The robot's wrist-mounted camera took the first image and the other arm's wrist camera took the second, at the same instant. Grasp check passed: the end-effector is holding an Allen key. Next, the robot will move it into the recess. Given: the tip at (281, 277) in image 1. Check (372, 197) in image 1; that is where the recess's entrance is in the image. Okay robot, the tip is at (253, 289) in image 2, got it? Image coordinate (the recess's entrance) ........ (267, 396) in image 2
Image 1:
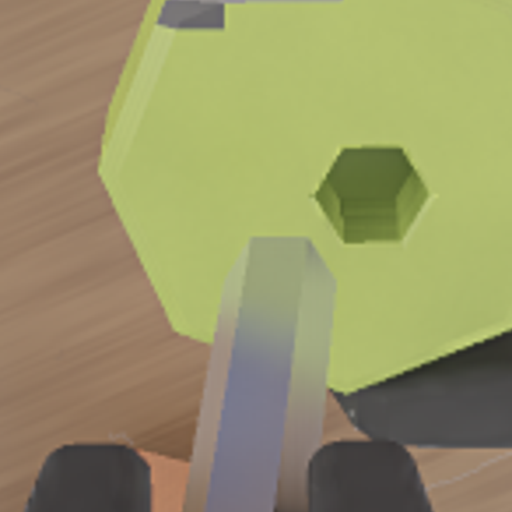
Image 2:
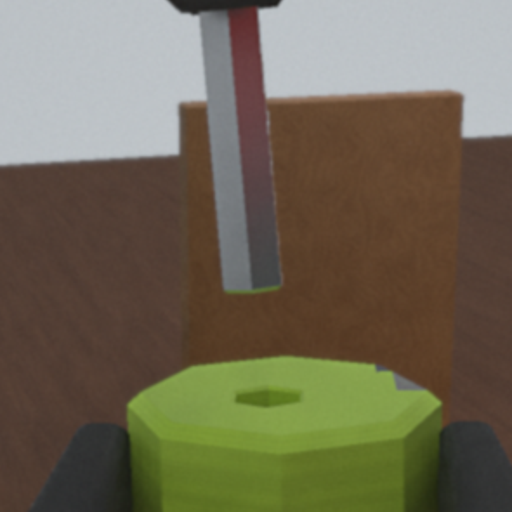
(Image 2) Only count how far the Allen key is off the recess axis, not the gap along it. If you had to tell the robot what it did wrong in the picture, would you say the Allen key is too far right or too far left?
I'd say it's too far left.

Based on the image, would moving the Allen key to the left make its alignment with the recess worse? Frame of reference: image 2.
Yes

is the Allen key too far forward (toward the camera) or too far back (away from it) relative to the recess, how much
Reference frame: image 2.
too far back, 6.8 mm

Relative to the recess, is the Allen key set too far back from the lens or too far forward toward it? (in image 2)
Too far back from the lens, 6.8 mm.

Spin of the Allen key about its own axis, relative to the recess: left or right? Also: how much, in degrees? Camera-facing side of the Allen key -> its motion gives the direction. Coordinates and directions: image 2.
0°

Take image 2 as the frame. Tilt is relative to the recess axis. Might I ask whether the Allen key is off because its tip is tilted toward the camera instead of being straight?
Yes

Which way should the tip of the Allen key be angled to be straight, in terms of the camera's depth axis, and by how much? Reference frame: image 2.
Away from the camera, 4°

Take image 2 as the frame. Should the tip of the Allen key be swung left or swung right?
It should be swung left.

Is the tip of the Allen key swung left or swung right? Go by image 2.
It's swung right.
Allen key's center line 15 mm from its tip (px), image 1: (266, 383)
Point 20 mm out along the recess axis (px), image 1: (384, 304)
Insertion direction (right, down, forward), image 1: [0.02, -0.33, 0.94]
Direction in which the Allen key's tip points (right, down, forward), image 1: [0.09, -0.40, 0.91]
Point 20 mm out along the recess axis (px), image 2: (265, 221)
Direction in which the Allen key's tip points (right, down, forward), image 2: [0.08, 0.99, 0.10]
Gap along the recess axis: 11.0 mm
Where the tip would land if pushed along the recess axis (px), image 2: (255, 380)
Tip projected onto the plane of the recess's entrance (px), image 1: (280, 220)
